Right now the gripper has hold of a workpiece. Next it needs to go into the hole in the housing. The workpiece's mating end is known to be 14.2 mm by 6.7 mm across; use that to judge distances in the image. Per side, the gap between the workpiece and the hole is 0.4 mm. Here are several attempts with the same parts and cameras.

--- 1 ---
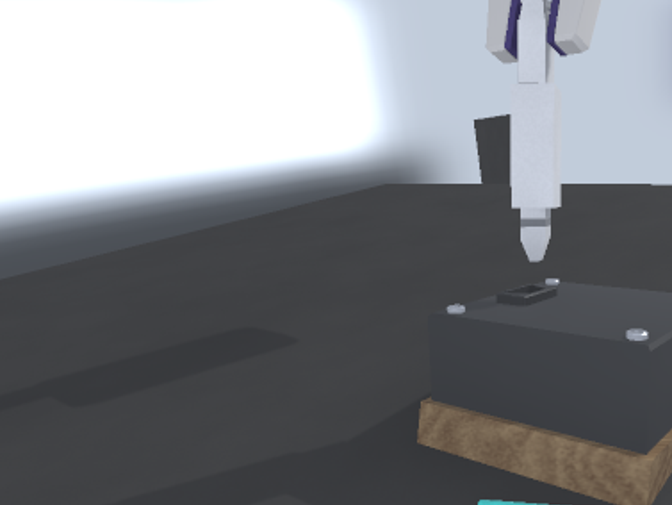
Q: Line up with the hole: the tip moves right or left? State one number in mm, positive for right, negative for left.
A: -2.8
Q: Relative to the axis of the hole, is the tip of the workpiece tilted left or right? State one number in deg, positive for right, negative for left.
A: -1
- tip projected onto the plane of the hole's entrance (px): (536, 290)

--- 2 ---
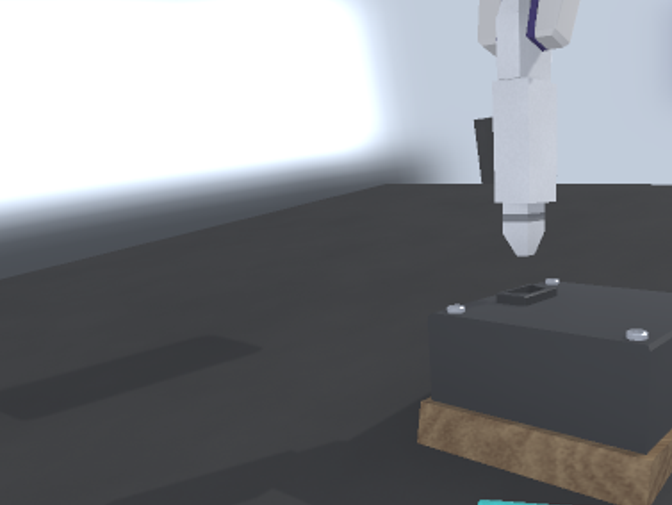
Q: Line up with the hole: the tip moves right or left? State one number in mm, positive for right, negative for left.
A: 0.0
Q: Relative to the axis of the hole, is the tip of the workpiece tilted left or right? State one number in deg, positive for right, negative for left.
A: 0
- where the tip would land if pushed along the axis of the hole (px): (527, 289)

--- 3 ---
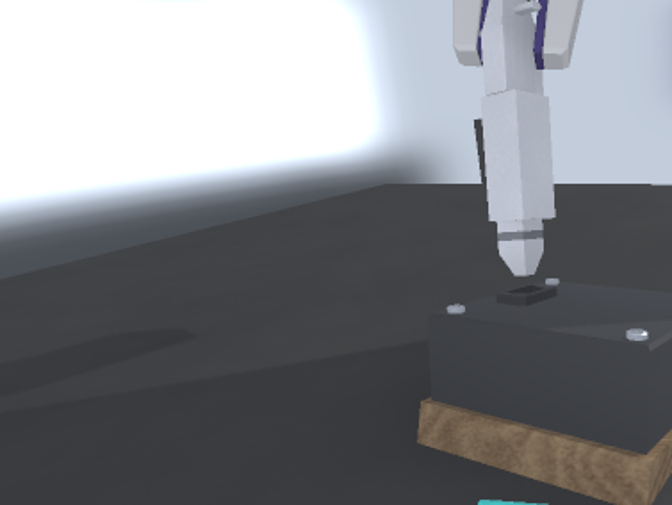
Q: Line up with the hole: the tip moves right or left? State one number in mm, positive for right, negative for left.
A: 0.3
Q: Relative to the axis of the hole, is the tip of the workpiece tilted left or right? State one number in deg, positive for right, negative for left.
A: 3
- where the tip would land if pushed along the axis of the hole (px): (526, 296)

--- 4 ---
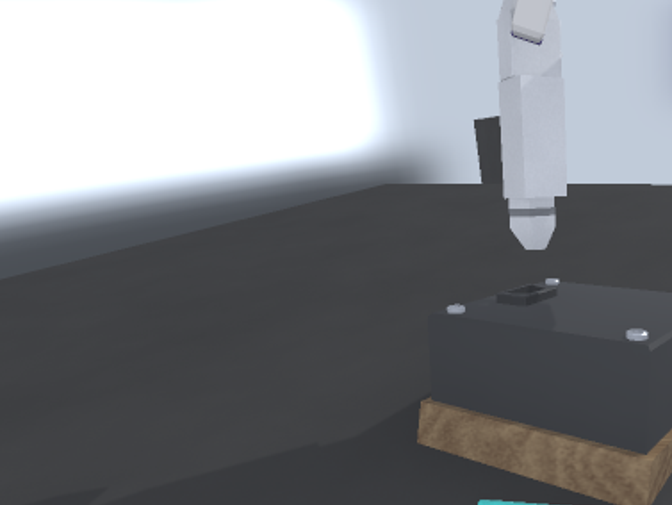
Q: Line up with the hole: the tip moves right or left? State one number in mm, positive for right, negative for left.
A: -3.2
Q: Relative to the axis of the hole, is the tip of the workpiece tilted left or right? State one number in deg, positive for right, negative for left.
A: 2
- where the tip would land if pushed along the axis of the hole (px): (537, 288)

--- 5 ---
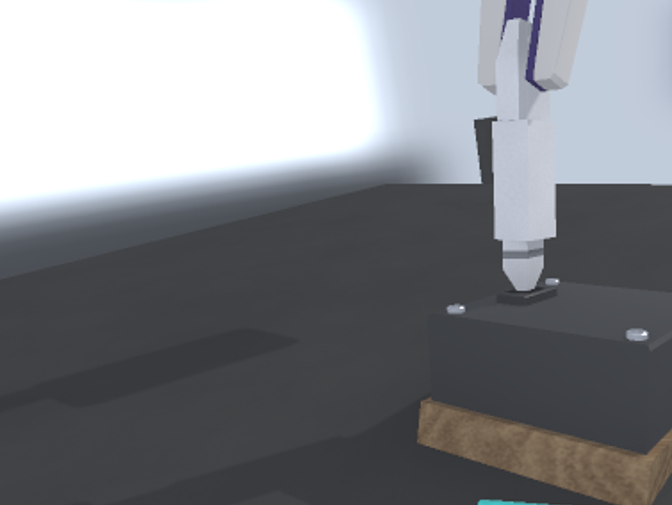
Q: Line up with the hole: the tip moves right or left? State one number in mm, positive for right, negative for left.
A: 0.2
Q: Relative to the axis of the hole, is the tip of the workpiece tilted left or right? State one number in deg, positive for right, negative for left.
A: 0
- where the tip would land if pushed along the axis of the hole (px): (526, 289)

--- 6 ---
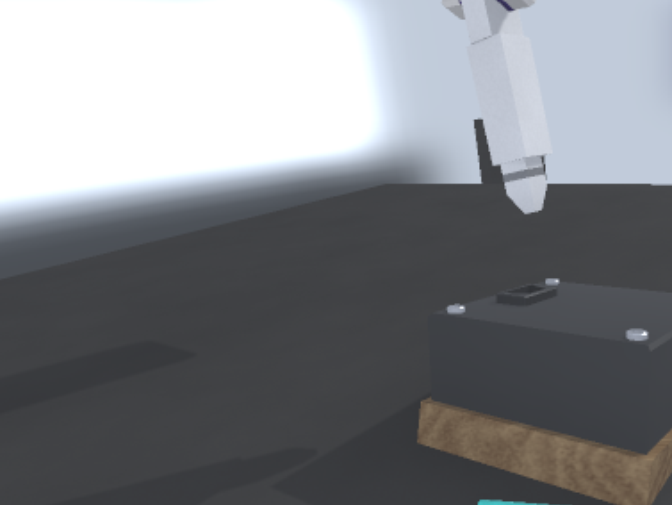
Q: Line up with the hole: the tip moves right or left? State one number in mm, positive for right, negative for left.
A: -2.4
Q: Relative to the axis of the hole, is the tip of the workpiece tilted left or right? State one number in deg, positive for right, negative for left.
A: 12
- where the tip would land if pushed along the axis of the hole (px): (535, 287)

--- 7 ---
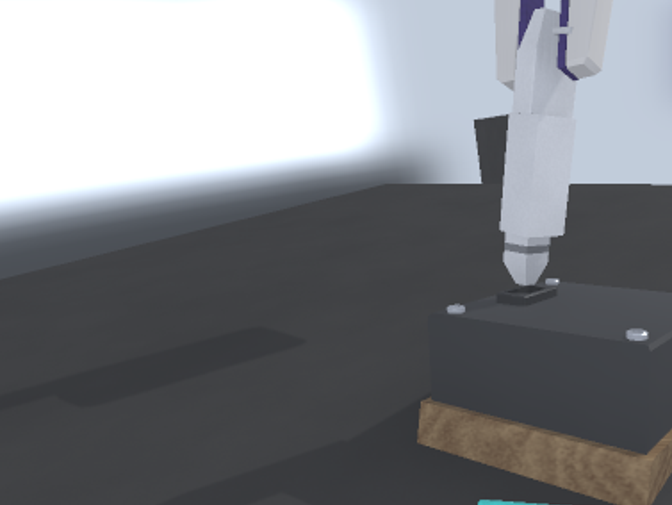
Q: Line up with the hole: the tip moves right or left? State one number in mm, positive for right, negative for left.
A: 0.1
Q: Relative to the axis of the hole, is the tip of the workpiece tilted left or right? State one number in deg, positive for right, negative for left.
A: -6
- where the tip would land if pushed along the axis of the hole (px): (526, 289)
